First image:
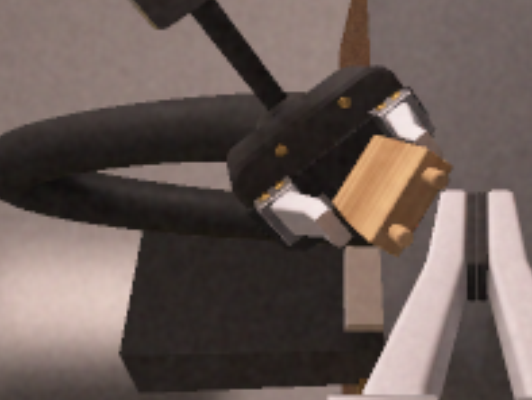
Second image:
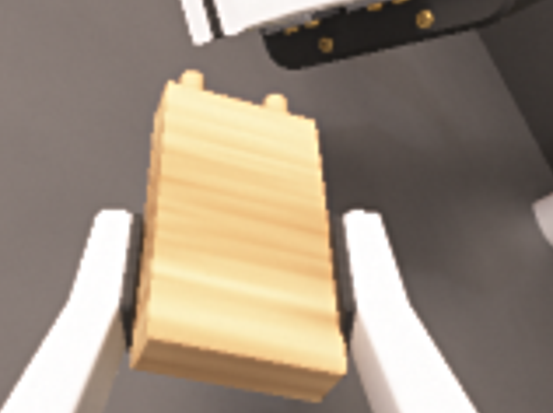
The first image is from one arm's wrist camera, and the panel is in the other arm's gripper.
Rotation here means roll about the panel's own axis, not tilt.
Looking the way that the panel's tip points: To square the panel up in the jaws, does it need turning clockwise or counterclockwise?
counterclockwise
